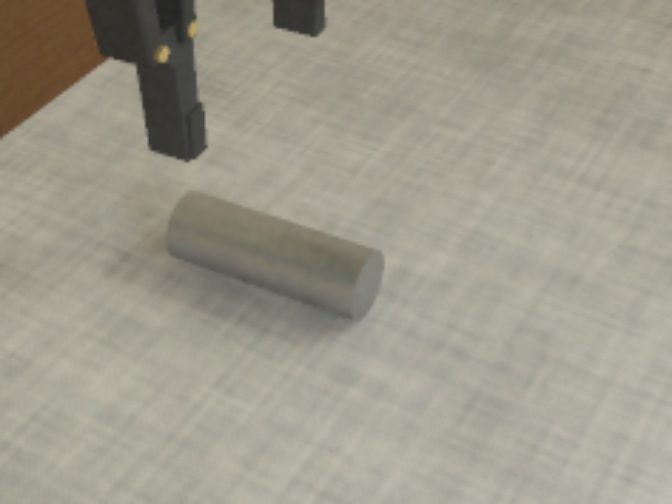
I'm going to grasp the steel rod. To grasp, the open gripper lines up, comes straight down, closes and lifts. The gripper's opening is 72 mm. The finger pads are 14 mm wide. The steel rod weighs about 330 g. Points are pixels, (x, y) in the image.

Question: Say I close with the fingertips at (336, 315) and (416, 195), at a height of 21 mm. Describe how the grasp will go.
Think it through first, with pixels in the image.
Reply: Way in: clear.
The fingers overlap it by 6 mm from their tips.
They meet a corner or a slope.
That's too steep for friction to hold.
Answer: It slips out of the fingers as they lift.
